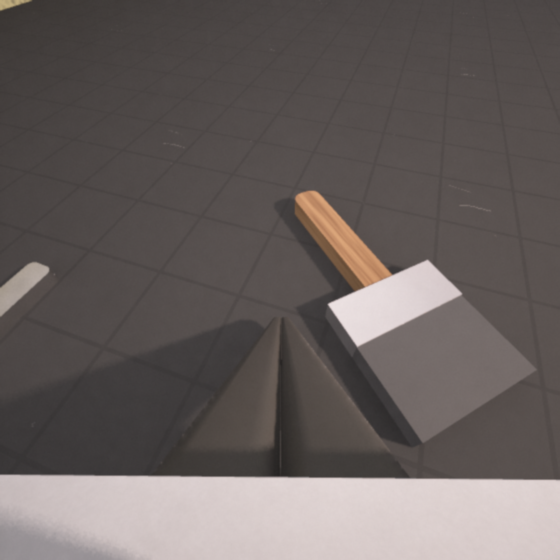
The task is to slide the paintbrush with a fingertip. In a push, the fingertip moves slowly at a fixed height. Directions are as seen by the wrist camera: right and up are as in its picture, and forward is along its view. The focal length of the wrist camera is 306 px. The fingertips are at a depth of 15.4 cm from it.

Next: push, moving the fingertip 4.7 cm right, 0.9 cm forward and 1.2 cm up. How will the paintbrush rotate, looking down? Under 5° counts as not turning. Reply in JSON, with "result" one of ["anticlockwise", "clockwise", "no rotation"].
{"result": "no rotation"}
